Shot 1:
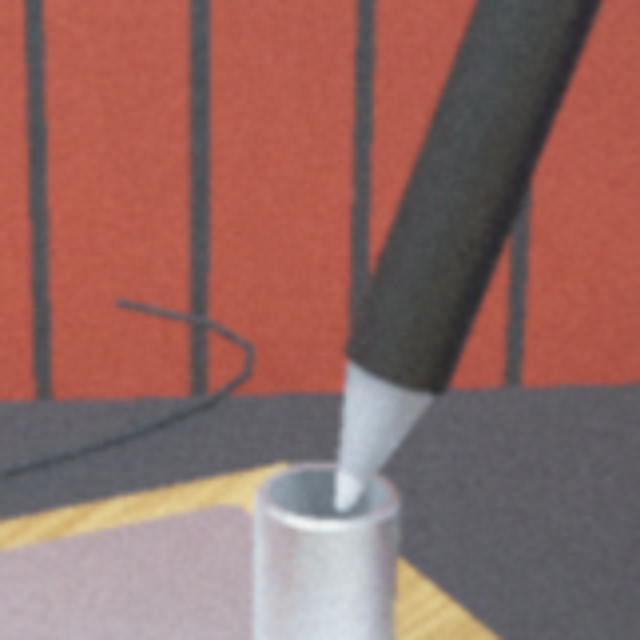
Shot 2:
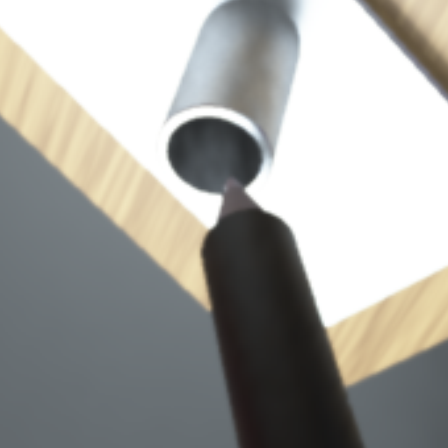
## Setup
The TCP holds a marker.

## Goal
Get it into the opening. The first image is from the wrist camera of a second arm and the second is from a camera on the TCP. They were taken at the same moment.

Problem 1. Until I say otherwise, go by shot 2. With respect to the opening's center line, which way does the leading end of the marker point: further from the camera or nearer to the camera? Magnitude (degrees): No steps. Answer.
11° further
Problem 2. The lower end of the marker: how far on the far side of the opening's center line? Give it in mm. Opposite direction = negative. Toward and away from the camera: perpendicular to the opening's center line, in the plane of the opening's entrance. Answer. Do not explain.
3
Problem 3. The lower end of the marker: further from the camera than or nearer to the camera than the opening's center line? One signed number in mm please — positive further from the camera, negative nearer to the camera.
3
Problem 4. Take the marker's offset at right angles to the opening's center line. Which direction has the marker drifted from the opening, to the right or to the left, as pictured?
It has drifted to the right.
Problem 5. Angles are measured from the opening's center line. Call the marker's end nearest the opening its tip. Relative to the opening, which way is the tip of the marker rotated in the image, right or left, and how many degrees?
Left, 15 degrees
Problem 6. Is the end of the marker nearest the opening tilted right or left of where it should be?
left
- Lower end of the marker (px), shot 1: (341, 507)
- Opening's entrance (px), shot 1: (327, 492)
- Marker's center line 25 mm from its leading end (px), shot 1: (413, 321)
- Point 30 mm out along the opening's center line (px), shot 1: (332, 262)
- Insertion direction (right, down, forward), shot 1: [0.03, 0.95, 0.31]
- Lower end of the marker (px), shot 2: (231, 181)
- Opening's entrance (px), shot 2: (213, 156)
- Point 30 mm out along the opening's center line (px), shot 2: (170, 291)
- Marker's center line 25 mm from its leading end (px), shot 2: (255, 276)
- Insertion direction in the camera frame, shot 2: [0.23, -0.59, 0.77]
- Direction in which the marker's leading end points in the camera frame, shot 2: [-0.06, -0.49, 0.87]
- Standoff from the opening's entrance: 0 mm
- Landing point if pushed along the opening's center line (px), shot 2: (231, 180)
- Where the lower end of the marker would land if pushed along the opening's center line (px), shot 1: (341, 510)
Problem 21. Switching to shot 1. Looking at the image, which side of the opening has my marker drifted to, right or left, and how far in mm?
Right, 2 mm
